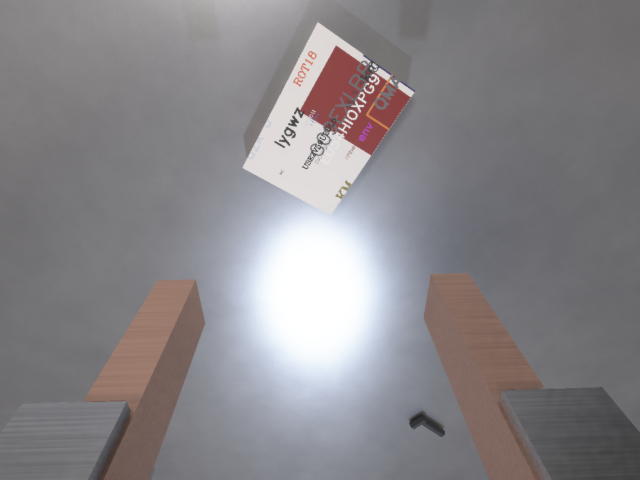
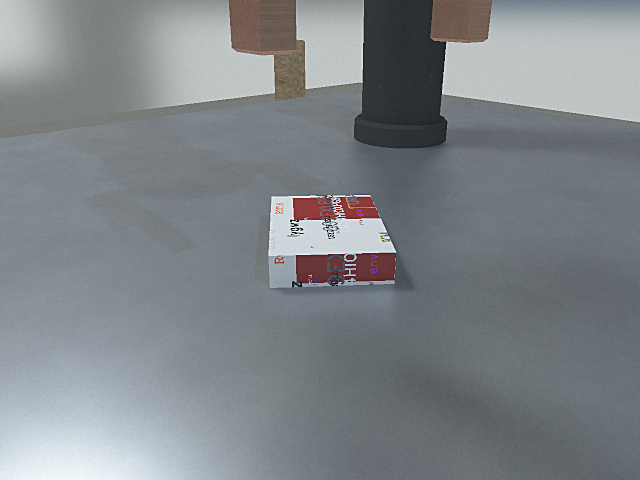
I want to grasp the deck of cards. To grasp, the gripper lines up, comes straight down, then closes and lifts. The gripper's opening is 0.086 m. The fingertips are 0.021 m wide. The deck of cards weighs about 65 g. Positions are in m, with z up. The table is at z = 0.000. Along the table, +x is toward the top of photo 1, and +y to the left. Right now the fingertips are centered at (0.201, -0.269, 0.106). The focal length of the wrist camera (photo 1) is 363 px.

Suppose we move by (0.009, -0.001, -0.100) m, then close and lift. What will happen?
It slips out as the fingers close.

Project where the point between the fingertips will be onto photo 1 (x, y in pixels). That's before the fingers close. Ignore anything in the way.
(313, 182)

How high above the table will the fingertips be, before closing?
0.006 m

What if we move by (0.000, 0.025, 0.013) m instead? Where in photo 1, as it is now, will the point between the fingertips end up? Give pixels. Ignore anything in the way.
(243, 321)

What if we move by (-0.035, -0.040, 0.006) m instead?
(410, 371)

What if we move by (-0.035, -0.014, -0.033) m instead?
(341, 310)

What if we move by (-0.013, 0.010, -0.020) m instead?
(292, 292)

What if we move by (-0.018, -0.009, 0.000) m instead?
(337, 331)

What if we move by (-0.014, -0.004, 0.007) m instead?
(326, 336)

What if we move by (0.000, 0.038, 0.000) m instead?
(214, 298)

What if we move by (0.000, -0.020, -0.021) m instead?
(358, 265)
